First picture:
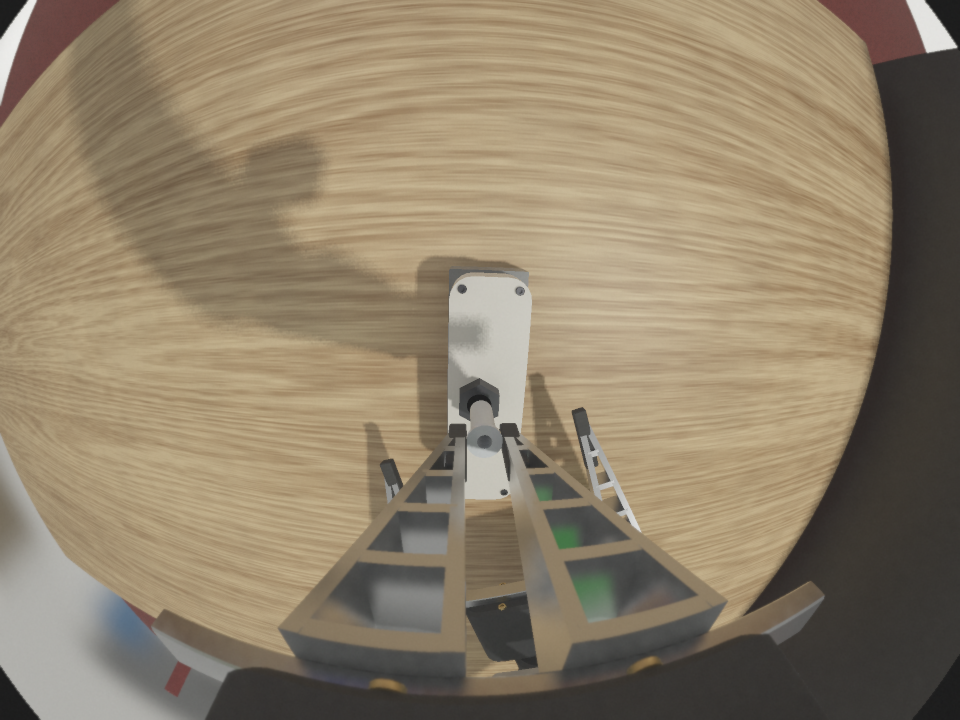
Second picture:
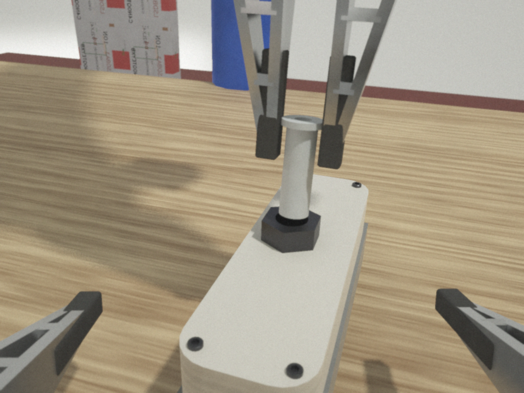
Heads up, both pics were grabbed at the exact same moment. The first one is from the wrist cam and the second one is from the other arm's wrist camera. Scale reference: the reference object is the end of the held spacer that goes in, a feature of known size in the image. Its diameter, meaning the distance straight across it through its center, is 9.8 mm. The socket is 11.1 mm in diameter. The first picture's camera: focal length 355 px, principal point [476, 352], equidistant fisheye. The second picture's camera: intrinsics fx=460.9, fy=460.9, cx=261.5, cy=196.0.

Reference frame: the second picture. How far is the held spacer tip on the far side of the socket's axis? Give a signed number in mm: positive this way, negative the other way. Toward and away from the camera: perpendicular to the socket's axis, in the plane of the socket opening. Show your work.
The second picture: tip at [293, 213], socket at [291, 218]
The first picture: tip at [481, 410], socket at [479, 405]
Let g be the gap along the axis, d the offset away from the second picture's camera, and s the offset to the right in the second picture
s ≈ 0.5 mm
In the second picture it looks 1.7 mm out along the axis: 0.88 g + 0.48 d = 1.7
In the first picture it looks 2.4 mm out along the axis: 0.44 g - 0.89 d - 0.12 s = 2.4
Solving: g = 2.7 mm, d = -1.4 mm
So: -1.4
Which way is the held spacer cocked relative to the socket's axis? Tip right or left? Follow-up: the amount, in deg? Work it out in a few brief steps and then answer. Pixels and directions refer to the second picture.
Tip at [293, 213]
30 mm back along its center line: [302, 122]
If it were straight, that would be at [299, 125]
The difference has a component of 3.0 px right
At about 3.32 px/mm, that's 3.0 / 3.32 = 0.9 mm
Its tail end leans asin(0.9 / 30) = 2° that way, so its tip points left
So: 2 degrees left
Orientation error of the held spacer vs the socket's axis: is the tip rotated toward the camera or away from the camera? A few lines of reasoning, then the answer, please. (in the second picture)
If it were straight, the held spacer would be seen about 62° from end-on
It's seen about 67° from end-on
Its tail end leans 67 - 62 = 5° away from the camera, so its tip points toward the camera
So: toward
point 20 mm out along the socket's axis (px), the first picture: [480, 427]
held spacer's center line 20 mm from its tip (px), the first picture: [483, 429]
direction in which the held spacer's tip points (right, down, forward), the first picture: [-0.03, -0.21, 0.98]
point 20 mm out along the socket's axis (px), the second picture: [295, 162]
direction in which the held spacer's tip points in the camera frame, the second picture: [-0.07, 0.93, 0.36]
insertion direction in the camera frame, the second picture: [-0.03, 0.90, 0.44]
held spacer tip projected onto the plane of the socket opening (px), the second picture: [293, 220]
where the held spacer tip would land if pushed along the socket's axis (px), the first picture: [480, 408]
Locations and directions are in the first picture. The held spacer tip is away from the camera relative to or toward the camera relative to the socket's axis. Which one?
away
